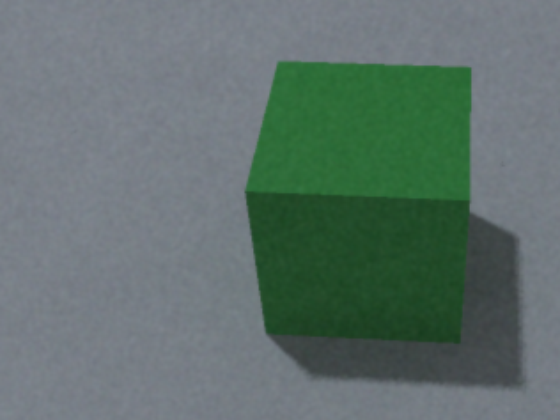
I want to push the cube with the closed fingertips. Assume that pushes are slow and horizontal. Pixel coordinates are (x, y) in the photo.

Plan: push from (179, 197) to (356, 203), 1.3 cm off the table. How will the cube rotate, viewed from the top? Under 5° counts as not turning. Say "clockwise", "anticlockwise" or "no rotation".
clockwise
